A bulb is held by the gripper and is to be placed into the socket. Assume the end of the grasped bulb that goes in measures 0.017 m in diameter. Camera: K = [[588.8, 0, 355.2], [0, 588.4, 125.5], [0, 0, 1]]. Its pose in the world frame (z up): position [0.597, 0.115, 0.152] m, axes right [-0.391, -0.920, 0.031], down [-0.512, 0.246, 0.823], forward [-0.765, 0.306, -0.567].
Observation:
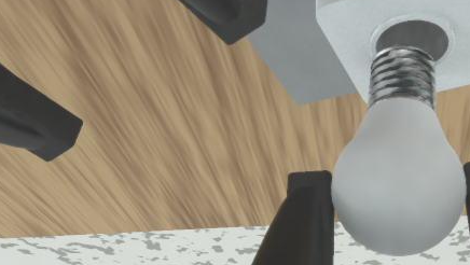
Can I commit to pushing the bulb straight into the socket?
Not yet. Swing the bulb's tail end 6 deg to the right, pivoting on its leading end. Move the bulb 3 mm to the right and 6 mm toward the viewer. Then guide it straight in.
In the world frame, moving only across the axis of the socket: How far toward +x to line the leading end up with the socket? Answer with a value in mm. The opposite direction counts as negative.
5
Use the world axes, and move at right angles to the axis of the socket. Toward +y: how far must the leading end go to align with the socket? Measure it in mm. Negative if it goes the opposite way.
-4
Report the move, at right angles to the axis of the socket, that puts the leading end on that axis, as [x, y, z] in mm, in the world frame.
[4.7, -4.1, 0.0]
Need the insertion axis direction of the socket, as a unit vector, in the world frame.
[0.00, 0.00, -1.00]
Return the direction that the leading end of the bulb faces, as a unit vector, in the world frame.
[-0.03, -0.10, -0.99]
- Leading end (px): x=403, y=64
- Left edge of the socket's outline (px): x=376, y=50
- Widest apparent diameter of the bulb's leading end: 60 px
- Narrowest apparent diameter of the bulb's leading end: 39 px
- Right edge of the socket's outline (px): x=448, y=41
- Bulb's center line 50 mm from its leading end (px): x=395, y=247
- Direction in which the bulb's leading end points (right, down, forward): [0.08, -0.83, 0.56]
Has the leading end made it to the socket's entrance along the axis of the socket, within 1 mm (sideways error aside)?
Yes
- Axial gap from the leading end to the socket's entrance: 1 mm
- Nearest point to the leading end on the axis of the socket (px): x=412, y=48
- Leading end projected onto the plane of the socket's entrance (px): x=402, y=61
